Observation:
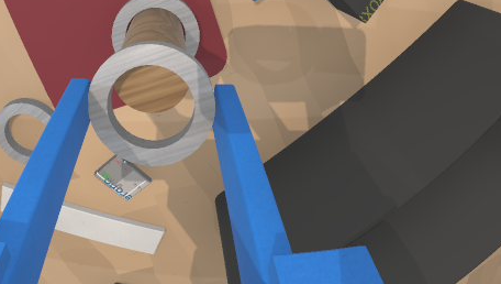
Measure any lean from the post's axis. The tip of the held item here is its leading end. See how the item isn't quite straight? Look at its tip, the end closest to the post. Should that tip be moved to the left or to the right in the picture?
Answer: Left
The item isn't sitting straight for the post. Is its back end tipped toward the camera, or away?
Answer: Toward
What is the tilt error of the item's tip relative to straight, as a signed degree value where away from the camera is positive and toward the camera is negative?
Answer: +7°
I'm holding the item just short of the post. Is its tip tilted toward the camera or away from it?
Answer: Away from the camera.
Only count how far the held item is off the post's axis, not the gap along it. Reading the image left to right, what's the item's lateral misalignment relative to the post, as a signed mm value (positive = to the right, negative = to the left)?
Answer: +1 mm
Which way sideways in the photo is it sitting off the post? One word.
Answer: right
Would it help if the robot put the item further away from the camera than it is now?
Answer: No
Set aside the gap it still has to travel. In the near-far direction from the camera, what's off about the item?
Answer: It's too far from the camera.
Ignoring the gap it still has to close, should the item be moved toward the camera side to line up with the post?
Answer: Yes
